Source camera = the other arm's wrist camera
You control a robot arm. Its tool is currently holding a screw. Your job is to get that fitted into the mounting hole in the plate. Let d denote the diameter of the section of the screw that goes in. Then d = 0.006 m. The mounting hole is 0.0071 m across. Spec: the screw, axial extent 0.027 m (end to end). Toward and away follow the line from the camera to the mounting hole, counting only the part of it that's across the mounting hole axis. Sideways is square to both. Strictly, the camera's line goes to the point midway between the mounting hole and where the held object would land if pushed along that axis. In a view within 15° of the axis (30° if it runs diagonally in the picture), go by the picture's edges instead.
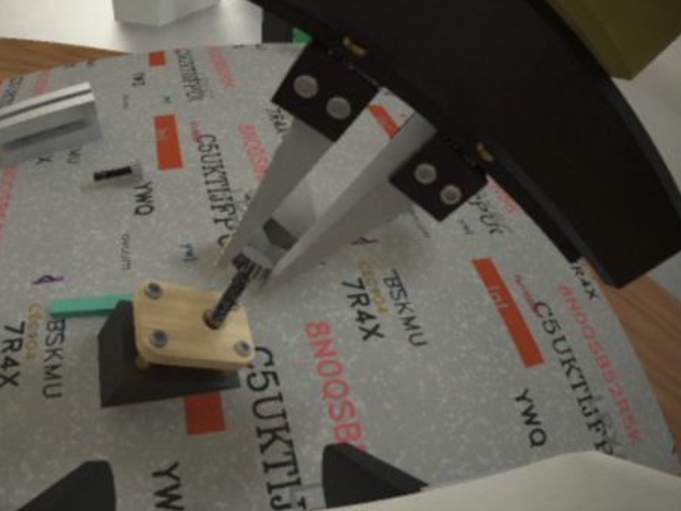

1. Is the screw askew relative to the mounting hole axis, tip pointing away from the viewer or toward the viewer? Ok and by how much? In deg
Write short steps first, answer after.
Tip at (215, 318)
20 mm back along its center line: (244, 274)
If it were straight, that would be at (242, 284)
The difference has a component of 11.9 px away from the viewer
At about 1.82 px/mm, that's 11.9 / 1.82 = 6.5 mm
Its tail end leans asin(6.5 / 20) = 19° that way, so its tip points toward the viewer
Answer: 19° toward
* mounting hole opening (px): (214, 319)
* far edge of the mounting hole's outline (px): (218, 314)
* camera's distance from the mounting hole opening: 15.9 cm
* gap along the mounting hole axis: 1.1 mm
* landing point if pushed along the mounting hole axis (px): (214, 319)
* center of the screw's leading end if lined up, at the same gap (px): (215, 318)
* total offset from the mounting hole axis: 0.0 mm
